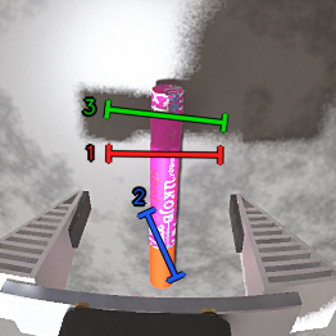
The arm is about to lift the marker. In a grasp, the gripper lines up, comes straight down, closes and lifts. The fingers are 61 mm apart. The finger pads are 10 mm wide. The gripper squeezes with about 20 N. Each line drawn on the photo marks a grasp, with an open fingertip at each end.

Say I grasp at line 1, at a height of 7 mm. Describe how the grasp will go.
It's held firmly, and lifts cleanly.
